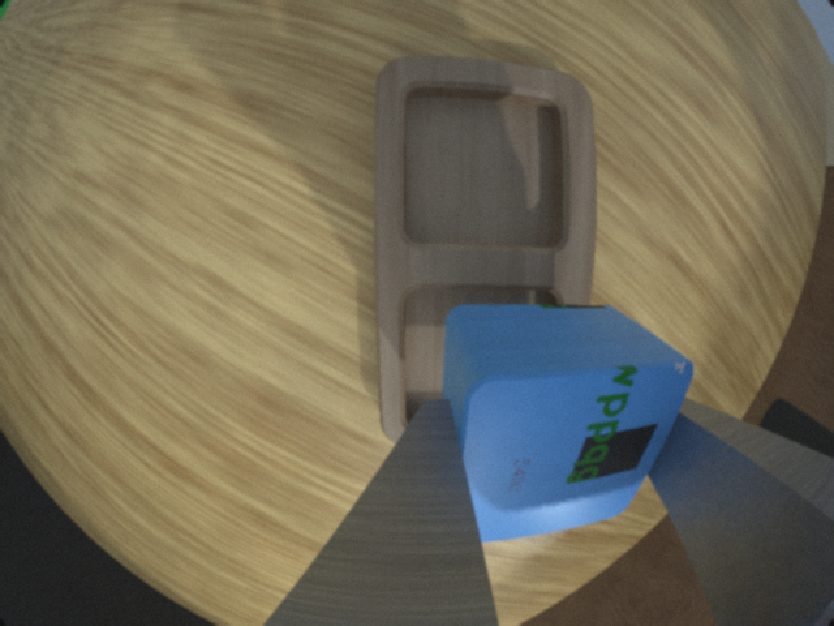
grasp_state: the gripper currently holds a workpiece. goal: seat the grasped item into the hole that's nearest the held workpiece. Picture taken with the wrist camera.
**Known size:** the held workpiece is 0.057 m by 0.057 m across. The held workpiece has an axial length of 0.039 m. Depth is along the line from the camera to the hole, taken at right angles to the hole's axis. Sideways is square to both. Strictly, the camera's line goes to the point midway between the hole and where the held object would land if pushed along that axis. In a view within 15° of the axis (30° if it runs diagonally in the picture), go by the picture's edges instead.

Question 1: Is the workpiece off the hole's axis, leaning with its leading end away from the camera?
no

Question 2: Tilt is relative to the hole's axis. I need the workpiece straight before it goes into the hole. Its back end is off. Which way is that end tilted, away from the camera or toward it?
Away from the camera.

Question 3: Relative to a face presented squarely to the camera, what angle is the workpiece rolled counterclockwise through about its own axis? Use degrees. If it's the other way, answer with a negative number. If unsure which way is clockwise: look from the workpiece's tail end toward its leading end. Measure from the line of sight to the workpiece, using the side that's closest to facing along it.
-33
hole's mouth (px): (481, 366)
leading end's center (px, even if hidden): (528, 386)
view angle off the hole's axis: 26°
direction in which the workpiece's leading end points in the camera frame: [-0.01, -0.35, 0.94]
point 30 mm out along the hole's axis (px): (499, 406)
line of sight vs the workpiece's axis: 39°
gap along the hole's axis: 20.5 mm
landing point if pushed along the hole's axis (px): (511, 362)
